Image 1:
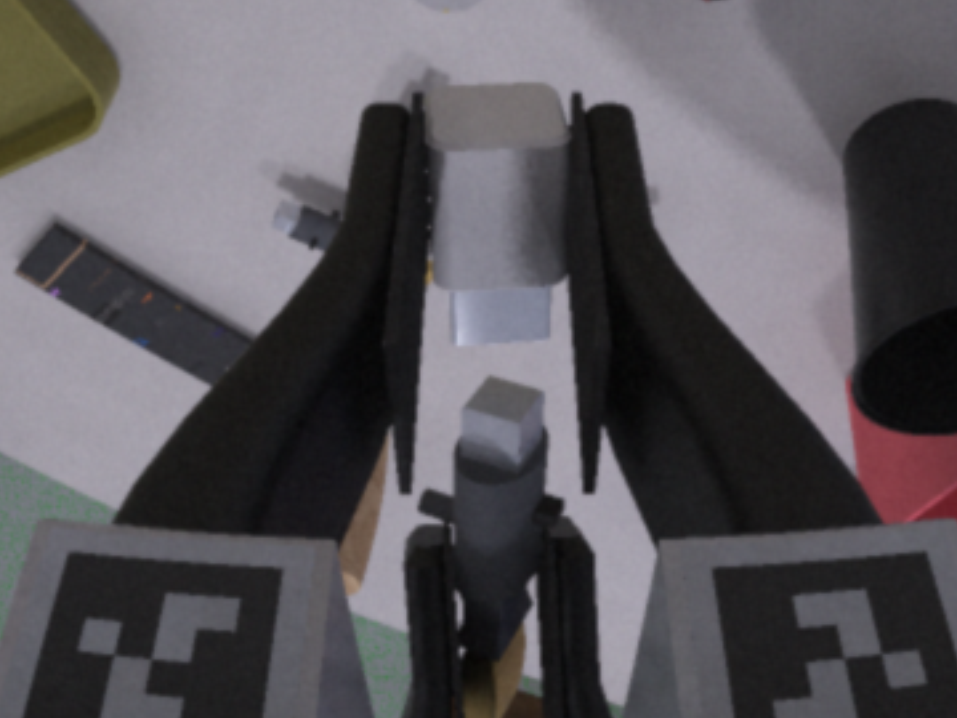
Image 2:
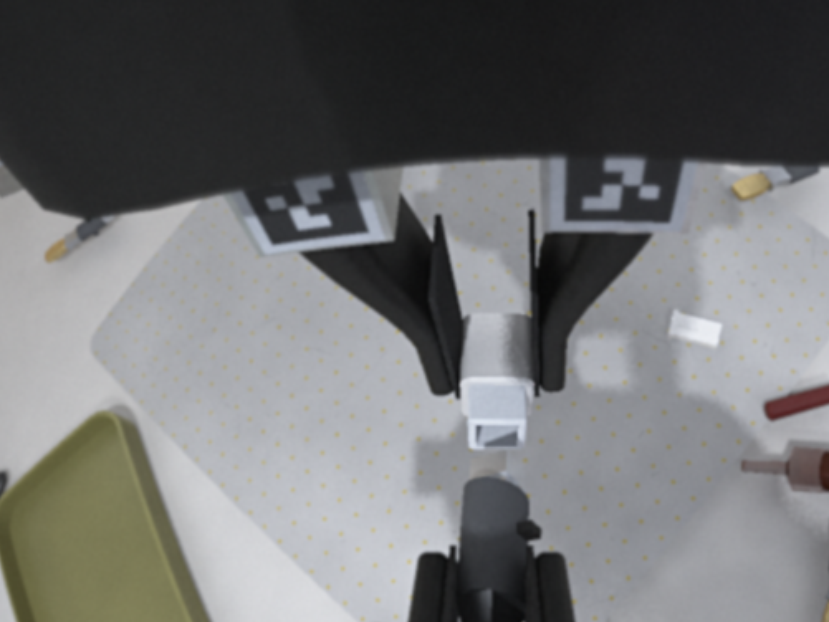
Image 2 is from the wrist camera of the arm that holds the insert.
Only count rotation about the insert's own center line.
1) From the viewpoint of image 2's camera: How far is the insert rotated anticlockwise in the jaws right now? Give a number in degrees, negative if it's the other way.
29
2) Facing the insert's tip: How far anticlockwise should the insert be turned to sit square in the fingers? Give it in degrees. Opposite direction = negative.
29
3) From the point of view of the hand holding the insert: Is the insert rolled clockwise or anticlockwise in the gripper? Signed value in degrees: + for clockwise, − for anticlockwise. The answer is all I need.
-29
